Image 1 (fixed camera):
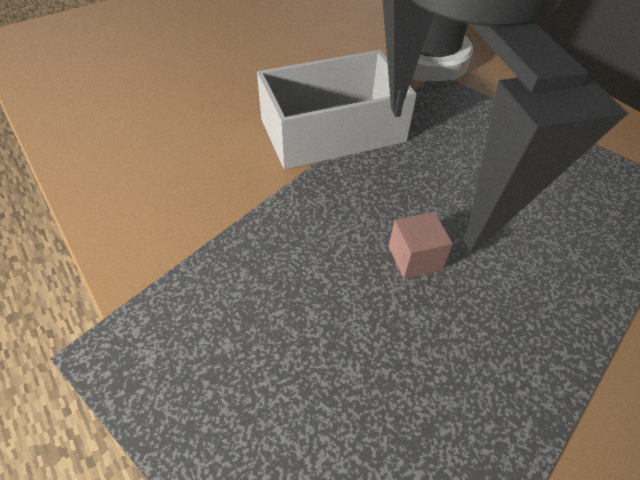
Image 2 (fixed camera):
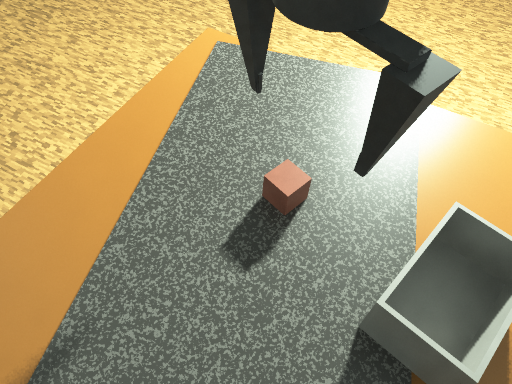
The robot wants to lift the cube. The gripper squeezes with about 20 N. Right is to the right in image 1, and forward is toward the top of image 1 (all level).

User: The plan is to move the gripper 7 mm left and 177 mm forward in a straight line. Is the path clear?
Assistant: Yes
